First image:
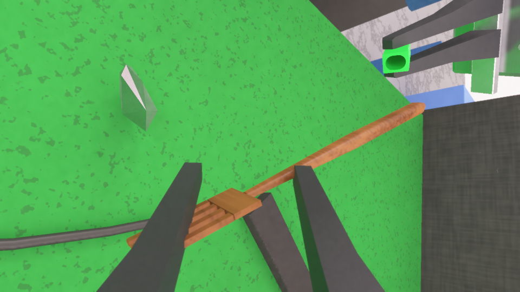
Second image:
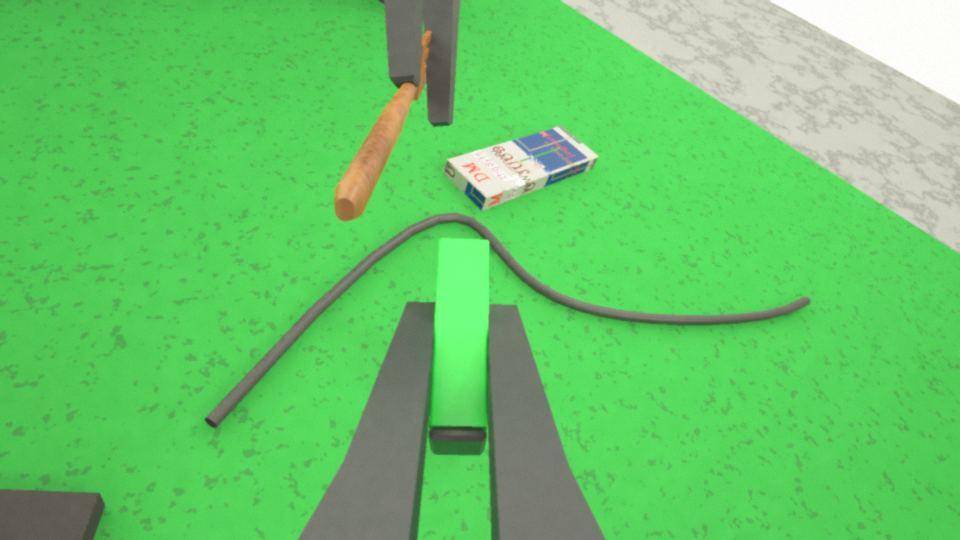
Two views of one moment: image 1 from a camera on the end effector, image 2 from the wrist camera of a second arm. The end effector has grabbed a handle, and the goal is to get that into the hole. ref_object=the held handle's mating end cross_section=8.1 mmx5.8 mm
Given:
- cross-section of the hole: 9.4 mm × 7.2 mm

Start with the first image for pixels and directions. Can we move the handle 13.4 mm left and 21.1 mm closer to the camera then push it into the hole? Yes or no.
No. Swing the handle's tail end 30 degrees right, pivoting on its leading end. Turn it 6 degrees clockwise, as seen from its tail end. Then make that move, and push it straight in.

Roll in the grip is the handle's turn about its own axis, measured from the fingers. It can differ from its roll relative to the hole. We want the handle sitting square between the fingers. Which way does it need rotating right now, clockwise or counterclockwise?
It needs rotating clockwise, by 27°.

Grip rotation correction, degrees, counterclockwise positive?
-27°
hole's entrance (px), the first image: x=395, y=62
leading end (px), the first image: x=420, y=105
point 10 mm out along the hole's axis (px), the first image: x=394, y=67
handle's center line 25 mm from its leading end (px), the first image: x=391, y=121
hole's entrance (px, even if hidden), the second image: x=463, y=254
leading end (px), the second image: x=344, y=209
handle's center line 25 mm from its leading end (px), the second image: x=370, y=161
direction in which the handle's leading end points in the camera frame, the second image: [-0.04, 0.52, -0.86]
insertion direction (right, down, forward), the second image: [-0.01, 0.87, -0.49]
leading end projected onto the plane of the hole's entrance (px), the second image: x=342, y=220
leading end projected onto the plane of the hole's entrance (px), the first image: x=420, y=104
